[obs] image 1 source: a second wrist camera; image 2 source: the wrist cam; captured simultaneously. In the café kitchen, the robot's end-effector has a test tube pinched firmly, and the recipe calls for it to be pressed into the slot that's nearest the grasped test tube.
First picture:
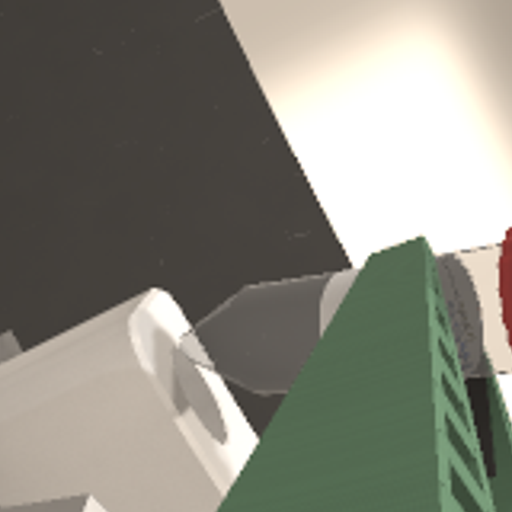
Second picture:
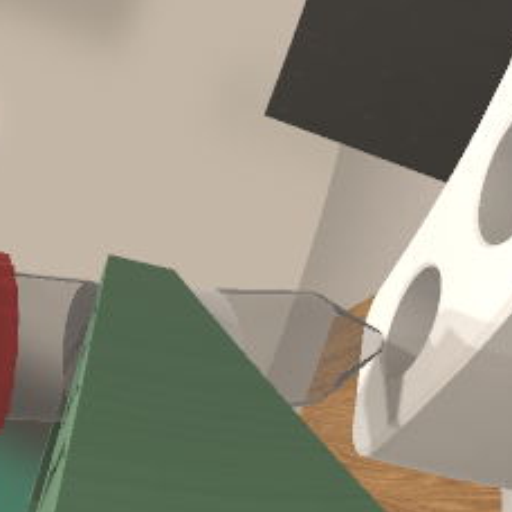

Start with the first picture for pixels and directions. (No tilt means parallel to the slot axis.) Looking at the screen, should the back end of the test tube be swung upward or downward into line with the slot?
upward
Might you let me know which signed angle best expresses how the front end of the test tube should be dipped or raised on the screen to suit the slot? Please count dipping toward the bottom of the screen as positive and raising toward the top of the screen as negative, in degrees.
+16°
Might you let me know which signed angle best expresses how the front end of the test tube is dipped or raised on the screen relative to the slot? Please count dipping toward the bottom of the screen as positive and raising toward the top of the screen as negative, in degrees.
-16°
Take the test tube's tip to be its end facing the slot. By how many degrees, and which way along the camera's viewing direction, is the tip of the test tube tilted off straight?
31° away from the camera
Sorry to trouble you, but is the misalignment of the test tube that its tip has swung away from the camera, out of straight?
Yes
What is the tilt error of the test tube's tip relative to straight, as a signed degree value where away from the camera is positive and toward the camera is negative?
+31°
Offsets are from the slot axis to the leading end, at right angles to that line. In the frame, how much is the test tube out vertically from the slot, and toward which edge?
11.8 mm, toward the top edge
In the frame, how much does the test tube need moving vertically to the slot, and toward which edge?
11.8 mm, toward the bottom edge
